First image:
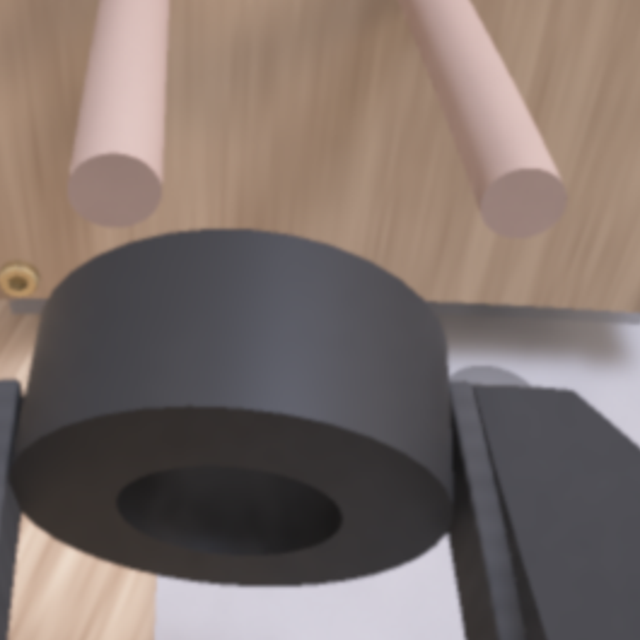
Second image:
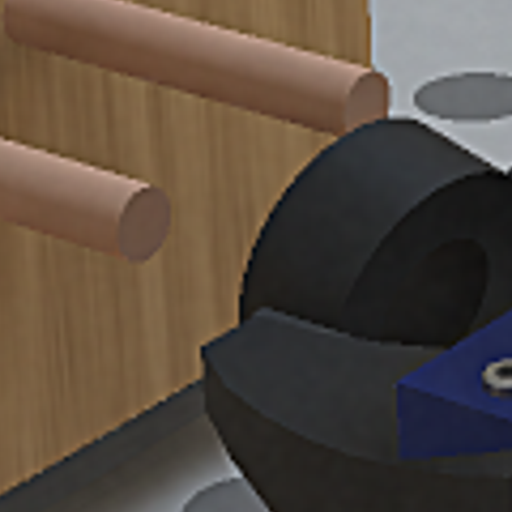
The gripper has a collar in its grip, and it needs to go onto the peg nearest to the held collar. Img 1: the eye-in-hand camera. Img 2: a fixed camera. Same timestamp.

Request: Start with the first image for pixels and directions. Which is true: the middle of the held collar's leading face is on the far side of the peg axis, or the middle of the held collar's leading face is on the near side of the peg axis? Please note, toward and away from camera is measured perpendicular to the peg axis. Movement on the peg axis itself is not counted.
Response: far side
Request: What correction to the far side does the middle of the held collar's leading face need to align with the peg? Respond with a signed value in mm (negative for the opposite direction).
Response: -1.8
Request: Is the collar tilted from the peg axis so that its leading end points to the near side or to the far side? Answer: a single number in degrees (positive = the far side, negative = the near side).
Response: -11.8
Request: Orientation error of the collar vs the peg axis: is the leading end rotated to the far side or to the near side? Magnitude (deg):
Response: 11.8 degrees to the near side
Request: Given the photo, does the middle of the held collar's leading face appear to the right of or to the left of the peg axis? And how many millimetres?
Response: 9.8 mm right
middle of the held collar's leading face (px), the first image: (242, 356)
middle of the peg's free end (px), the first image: (114, 191)
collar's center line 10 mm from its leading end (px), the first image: (231, 485)
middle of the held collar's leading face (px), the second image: (344, 249)
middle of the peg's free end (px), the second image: (144, 224)
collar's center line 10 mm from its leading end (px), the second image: (418, 296)
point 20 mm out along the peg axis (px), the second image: (302, 275)
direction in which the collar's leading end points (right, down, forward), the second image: [-0.74, -0.43, 0.51]
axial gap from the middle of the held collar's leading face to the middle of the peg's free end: 17.0 mm
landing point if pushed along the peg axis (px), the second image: (212, 208)
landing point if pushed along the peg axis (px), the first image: (234, 210)
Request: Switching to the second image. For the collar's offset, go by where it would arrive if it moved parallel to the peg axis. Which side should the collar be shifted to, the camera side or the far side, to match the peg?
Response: The camera side, 9.3 mm.
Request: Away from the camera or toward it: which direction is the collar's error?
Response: Away from the camera.
